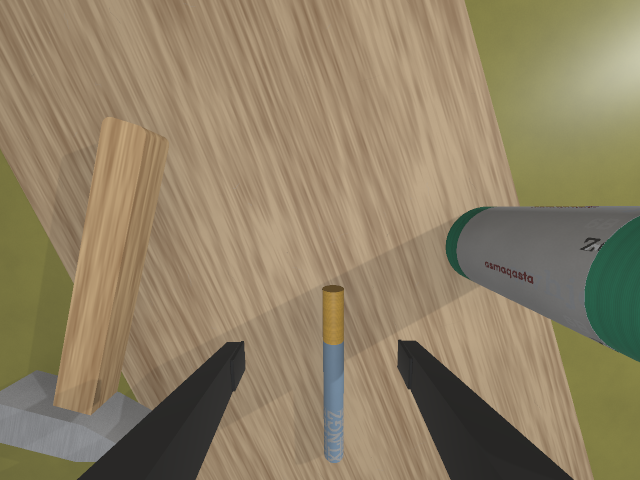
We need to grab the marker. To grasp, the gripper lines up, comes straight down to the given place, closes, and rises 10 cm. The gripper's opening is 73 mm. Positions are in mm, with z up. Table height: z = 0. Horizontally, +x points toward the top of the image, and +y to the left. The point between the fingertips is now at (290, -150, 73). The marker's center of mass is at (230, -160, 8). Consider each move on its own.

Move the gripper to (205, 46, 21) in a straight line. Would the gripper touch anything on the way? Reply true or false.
true

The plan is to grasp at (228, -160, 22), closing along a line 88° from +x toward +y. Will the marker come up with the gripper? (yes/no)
no

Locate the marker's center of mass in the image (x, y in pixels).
(333, 374)

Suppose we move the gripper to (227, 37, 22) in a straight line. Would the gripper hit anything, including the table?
Yes

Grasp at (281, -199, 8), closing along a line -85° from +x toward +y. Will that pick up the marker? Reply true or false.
false

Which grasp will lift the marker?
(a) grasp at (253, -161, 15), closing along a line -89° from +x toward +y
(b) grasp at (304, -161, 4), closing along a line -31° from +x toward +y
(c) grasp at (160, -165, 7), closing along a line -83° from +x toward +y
(c)

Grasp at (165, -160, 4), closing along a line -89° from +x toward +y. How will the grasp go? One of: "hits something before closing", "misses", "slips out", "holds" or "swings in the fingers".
holds

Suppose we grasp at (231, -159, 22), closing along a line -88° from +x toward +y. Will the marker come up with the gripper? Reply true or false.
false

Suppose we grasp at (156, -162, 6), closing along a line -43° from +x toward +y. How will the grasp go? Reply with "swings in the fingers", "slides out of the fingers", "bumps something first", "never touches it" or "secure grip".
slides out of the fingers

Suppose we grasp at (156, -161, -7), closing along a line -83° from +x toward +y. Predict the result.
A finger hits the table on the way in.
